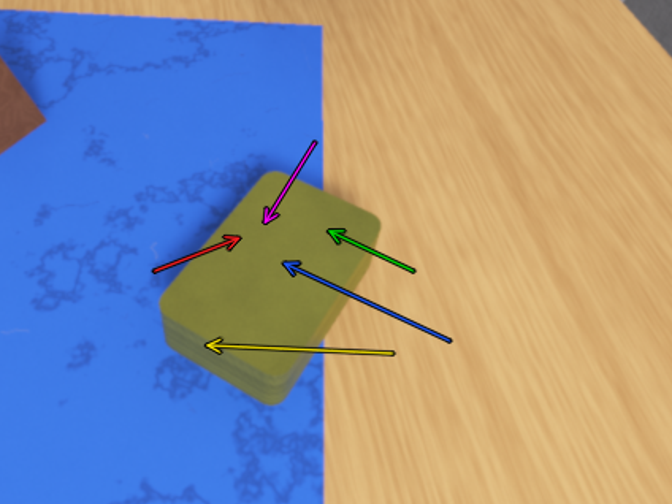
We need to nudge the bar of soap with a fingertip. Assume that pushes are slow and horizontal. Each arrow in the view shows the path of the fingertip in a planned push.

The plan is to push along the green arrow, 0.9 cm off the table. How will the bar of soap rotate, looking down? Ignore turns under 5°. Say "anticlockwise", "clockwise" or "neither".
anticlockwise
